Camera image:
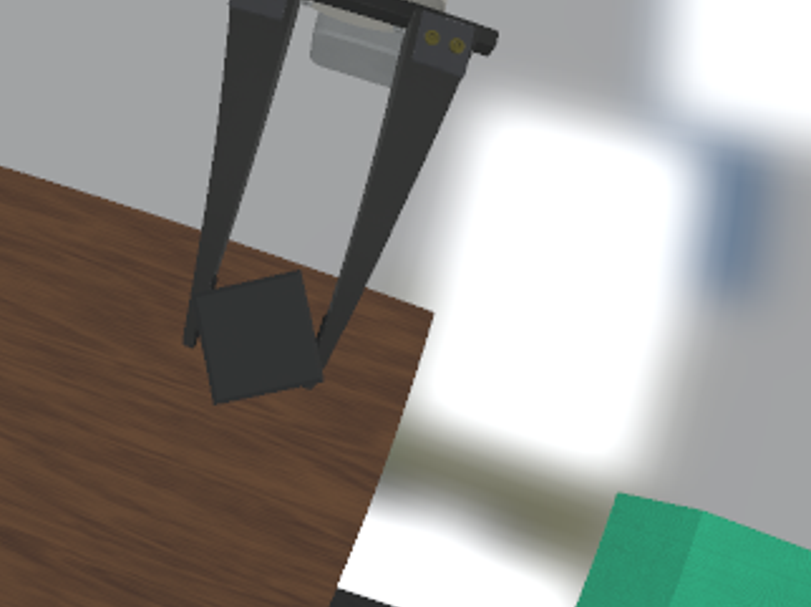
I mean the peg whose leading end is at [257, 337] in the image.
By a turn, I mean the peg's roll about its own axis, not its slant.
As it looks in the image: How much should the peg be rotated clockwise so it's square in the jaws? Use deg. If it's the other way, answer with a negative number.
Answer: 31.2
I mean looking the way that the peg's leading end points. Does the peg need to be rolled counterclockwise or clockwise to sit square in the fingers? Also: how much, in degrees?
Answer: Counterclockwise, 31.2°
